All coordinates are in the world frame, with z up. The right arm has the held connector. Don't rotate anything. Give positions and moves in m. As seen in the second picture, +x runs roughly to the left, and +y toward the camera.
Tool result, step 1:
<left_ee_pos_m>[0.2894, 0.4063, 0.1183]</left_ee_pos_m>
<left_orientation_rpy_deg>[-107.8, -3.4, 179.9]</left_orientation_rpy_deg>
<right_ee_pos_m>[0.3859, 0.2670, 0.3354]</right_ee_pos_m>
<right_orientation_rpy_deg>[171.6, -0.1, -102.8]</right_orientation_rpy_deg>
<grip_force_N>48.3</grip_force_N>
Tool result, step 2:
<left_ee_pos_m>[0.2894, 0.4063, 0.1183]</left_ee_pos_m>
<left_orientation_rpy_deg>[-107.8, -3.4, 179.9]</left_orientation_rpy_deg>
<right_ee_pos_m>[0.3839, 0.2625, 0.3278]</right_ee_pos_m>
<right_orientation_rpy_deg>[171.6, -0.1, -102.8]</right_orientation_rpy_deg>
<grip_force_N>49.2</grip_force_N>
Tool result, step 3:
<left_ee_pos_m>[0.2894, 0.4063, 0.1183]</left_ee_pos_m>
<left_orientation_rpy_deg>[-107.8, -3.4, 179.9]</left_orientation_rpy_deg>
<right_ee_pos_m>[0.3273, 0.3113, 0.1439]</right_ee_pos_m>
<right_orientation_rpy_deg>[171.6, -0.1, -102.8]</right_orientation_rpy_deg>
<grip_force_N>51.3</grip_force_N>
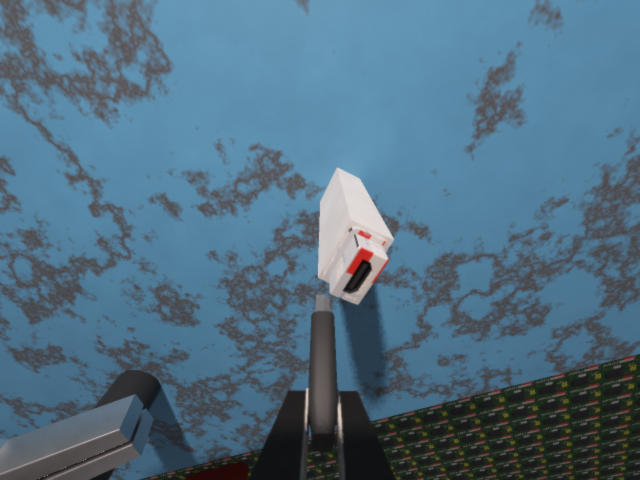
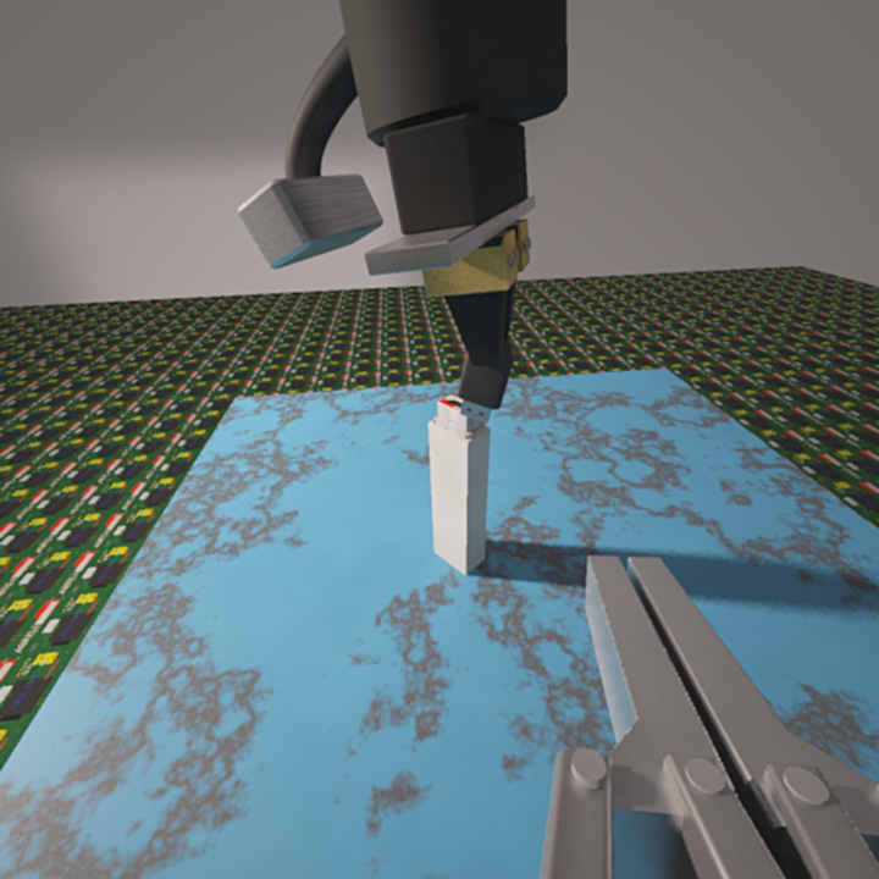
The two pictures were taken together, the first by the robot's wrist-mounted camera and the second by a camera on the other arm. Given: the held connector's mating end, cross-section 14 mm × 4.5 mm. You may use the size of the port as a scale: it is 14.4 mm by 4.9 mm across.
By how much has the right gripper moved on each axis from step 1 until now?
[-0.0586, 0.0443, -0.1915]
